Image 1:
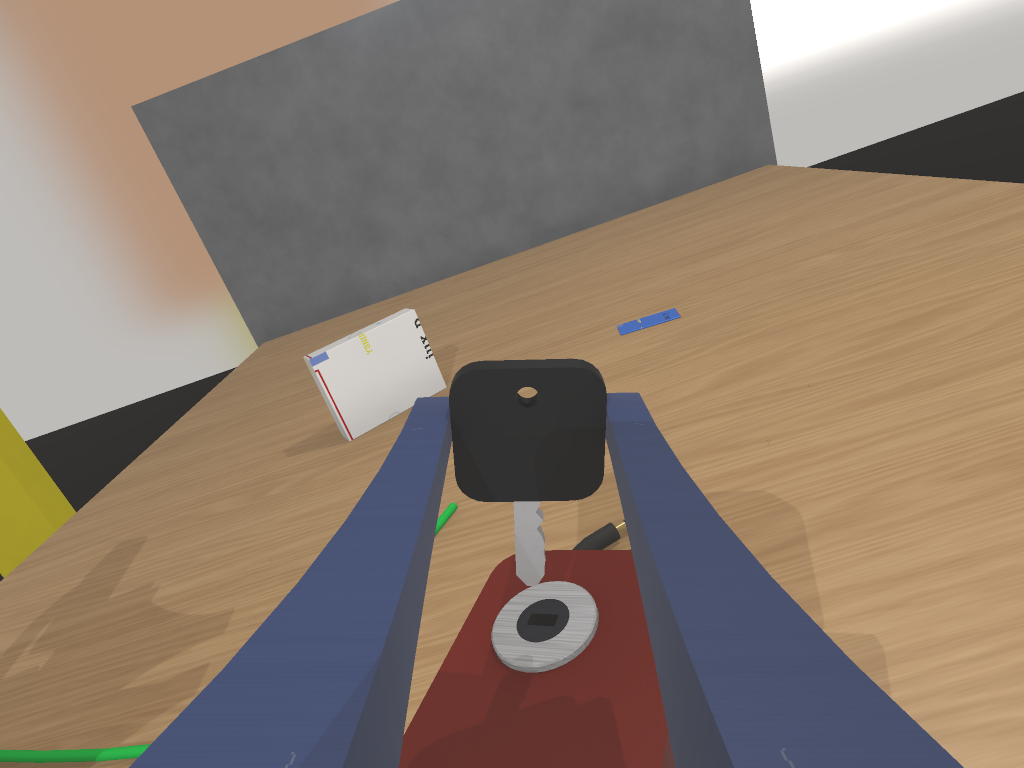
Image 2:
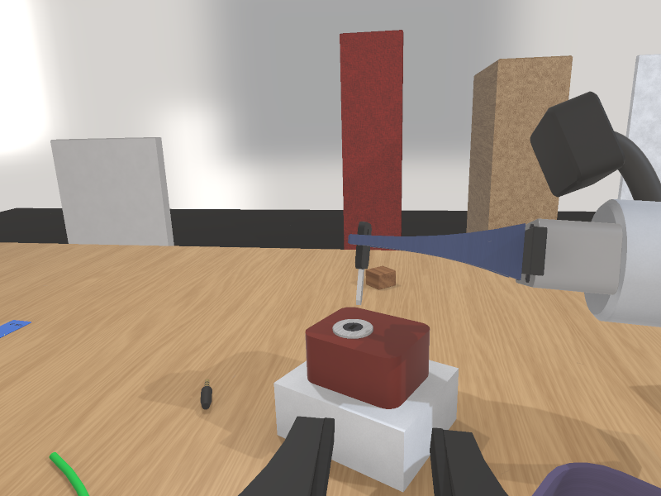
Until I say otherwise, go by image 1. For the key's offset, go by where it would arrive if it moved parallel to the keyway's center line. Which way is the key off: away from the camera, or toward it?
toward
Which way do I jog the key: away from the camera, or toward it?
away
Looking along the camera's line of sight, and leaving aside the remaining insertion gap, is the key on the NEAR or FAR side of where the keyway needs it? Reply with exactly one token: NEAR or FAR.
NEAR
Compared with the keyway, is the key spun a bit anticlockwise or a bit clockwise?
anticlockwise
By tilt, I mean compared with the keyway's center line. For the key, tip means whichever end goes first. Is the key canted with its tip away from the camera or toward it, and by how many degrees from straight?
Tip away from the camera, 7°
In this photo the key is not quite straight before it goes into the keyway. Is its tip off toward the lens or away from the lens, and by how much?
Away from the lens, 7°
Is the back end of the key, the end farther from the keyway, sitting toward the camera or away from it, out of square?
Toward the camera
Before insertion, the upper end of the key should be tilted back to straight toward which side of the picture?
Left
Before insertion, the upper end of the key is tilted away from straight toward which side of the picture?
Right
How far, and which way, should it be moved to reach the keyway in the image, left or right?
1 mm left
